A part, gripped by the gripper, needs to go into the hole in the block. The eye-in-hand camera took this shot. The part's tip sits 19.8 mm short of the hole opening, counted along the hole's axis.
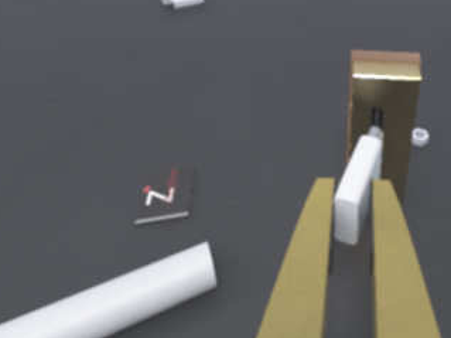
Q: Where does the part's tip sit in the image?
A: (376, 141)
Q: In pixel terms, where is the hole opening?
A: (376, 120)
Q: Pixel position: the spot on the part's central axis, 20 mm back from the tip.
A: (361, 179)
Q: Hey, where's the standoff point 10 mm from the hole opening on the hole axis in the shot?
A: (377, 136)
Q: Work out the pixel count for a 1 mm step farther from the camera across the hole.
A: 1.8
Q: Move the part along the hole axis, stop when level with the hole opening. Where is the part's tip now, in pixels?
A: (375, 108)
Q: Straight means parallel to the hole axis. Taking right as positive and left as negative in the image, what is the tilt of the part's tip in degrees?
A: 17°
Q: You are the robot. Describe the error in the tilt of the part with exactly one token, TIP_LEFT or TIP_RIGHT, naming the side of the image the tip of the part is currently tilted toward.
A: TIP_RIGHT
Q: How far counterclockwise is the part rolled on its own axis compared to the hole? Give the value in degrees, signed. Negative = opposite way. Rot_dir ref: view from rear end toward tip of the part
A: 1
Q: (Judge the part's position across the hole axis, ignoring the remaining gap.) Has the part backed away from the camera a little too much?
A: No
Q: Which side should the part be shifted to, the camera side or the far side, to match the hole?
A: The far side, 6.6 mm.
